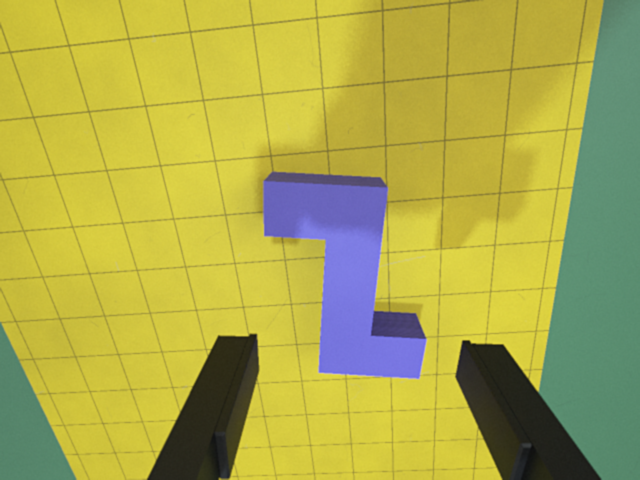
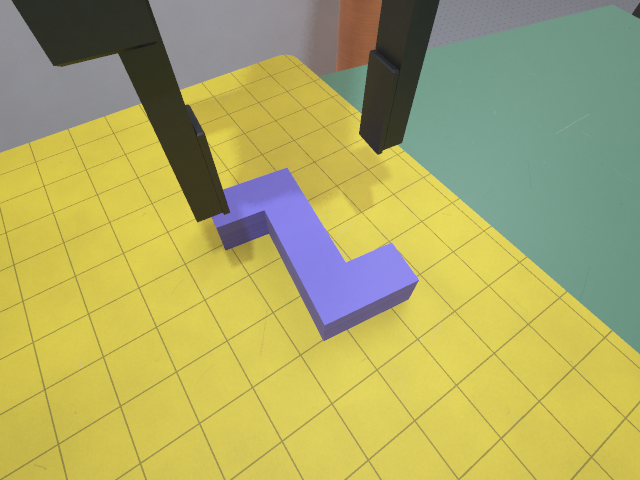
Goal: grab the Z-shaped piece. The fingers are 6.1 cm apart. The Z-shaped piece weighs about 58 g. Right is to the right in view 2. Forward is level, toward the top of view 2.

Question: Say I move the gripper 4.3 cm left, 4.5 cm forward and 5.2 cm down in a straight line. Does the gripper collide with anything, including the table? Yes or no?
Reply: No
